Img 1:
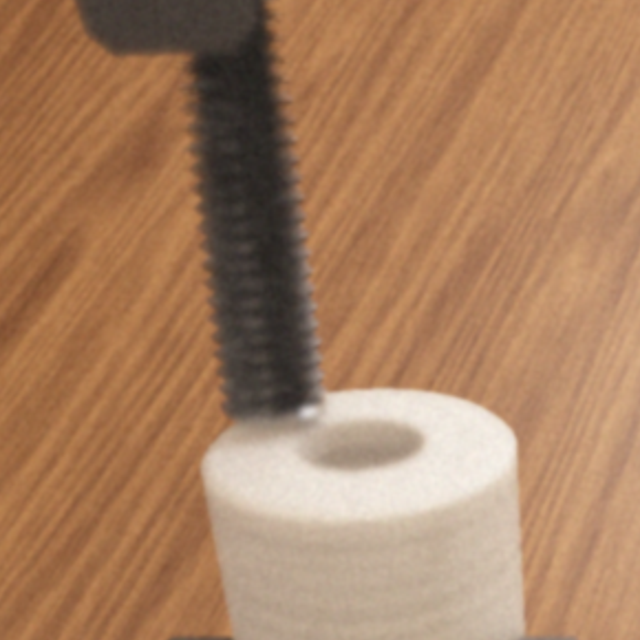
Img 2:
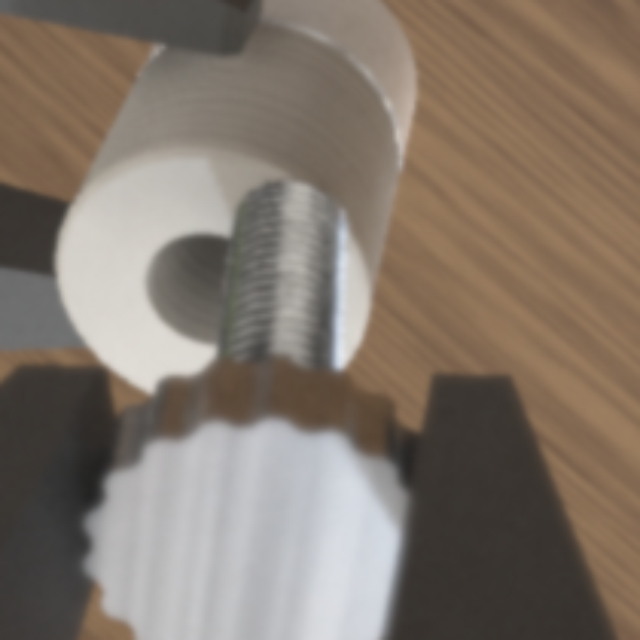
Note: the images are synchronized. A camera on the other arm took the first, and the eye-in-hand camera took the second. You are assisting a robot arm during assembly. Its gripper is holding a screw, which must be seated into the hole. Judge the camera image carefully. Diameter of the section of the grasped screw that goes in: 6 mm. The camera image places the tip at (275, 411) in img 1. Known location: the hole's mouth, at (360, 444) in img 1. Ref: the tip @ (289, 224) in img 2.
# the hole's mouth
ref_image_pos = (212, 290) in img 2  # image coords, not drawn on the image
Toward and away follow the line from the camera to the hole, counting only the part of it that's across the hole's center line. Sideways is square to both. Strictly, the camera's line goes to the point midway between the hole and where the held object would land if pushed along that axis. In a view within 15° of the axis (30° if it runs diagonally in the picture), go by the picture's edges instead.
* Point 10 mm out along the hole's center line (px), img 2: (174, 397)
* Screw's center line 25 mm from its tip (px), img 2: (264, 536)
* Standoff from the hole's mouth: 0.5 mm
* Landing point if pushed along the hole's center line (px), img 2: (290, 220)
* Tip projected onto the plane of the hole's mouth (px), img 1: (276, 418)
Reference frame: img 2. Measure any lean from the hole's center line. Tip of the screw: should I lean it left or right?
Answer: Right.
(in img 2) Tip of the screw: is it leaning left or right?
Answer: Left.
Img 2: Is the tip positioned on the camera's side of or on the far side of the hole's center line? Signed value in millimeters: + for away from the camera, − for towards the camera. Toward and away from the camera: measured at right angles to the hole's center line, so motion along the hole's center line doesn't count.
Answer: -5.9
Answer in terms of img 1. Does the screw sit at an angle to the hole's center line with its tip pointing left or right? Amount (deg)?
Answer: Left, 1°
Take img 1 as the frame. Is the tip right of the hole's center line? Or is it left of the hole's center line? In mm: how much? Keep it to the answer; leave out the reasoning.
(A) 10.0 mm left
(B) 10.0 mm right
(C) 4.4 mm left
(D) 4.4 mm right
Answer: C
